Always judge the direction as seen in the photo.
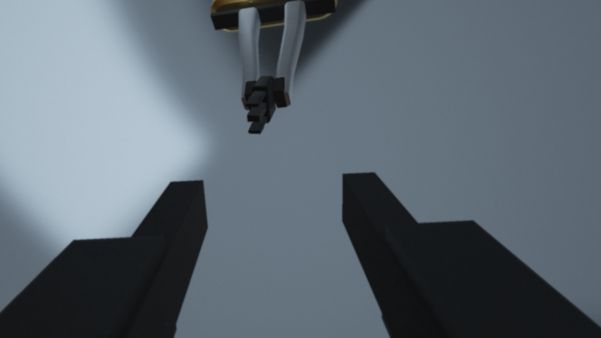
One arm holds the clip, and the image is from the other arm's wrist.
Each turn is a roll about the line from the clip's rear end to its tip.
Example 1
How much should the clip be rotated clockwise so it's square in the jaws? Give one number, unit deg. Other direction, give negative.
-6.3
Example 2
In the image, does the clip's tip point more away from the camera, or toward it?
Toward
